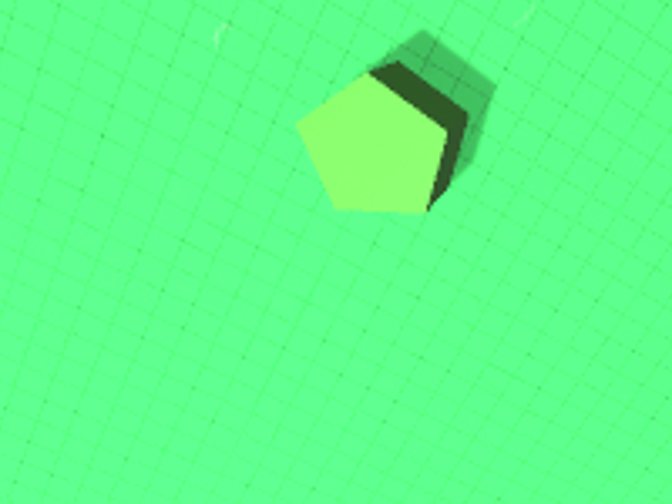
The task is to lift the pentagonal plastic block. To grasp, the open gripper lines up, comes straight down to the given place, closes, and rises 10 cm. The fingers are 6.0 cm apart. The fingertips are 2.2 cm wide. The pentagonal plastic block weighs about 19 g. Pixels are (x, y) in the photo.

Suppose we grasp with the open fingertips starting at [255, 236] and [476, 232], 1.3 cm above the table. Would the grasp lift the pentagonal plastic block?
No
